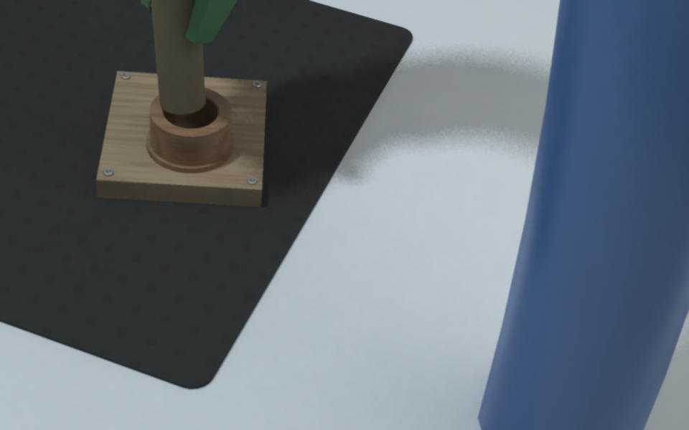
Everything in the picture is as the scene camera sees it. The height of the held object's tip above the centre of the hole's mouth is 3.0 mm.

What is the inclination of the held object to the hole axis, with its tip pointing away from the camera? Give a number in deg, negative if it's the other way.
-4
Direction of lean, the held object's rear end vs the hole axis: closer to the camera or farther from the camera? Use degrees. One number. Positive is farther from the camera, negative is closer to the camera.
4
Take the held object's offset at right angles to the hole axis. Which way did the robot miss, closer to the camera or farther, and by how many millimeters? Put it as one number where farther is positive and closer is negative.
+4 mm
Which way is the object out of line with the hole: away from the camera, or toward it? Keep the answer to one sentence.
It is out of line away from the camera.
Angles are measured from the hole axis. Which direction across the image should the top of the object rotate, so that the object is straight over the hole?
Right
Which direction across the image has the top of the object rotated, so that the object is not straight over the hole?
Left
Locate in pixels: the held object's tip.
[182, 101]
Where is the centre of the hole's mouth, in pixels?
[190, 110]
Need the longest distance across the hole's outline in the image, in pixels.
54 px
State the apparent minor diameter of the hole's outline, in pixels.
33 px
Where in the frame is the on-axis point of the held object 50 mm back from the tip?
[176, 18]
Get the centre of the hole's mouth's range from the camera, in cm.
64.8 cm
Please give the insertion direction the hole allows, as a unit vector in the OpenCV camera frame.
[-0.10, 0.73, 0.68]
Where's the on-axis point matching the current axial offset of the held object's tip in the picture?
[190, 106]
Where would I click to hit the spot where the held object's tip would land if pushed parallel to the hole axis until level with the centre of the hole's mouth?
[182, 105]
